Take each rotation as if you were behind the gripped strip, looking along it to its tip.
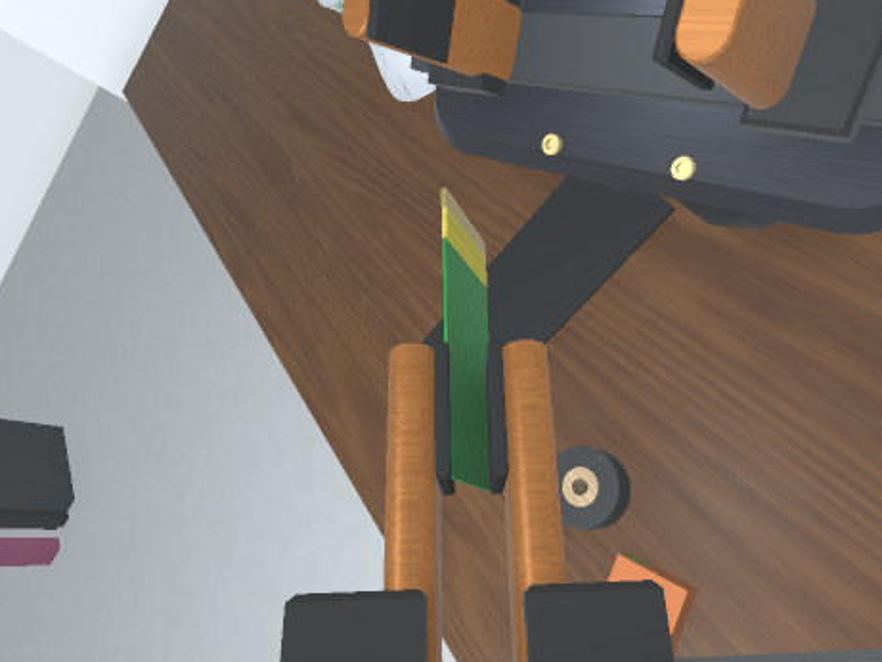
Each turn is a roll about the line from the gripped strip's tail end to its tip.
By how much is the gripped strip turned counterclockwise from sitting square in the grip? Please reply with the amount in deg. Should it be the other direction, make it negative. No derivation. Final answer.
23
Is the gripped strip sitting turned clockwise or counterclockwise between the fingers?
counterclockwise
